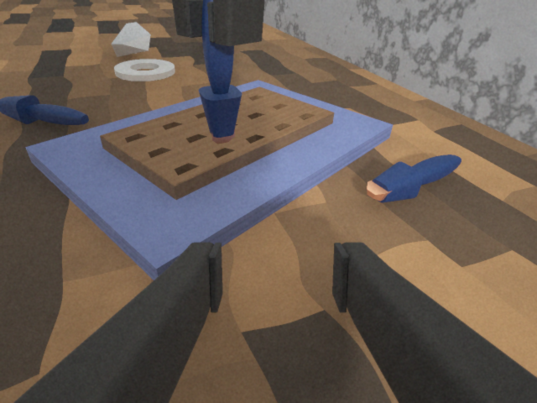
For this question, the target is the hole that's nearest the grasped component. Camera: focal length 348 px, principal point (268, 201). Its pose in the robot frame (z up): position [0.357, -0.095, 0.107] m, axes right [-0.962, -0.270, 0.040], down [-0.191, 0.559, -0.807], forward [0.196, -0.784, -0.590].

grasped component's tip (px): (222, 141)
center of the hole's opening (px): (222, 152)
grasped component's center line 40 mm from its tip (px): (219, 62)
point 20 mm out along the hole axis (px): (221, 116)
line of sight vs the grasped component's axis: 61 degrees
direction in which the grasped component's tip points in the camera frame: [-0.05, 0.78, 0.63]
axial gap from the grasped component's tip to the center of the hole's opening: 6.0 mm
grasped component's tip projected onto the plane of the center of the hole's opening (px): (222, 152)

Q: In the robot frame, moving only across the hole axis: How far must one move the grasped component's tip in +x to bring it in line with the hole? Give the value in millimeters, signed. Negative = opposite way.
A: 0.0

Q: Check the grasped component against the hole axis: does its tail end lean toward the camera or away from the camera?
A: toward

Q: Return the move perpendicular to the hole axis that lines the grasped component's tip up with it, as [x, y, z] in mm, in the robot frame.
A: [0.0, 0.0, 0.0]

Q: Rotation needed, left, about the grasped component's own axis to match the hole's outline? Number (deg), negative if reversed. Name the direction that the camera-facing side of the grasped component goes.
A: -23

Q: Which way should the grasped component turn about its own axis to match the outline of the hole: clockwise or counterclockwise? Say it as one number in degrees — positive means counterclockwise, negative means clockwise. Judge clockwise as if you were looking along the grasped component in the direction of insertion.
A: 23

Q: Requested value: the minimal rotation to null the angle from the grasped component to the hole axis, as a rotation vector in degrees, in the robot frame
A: [3, 1, 0]

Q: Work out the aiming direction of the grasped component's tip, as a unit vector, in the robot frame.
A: [0.02, -0.04, -1.00]

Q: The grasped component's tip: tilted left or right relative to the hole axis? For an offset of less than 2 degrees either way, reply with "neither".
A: neither
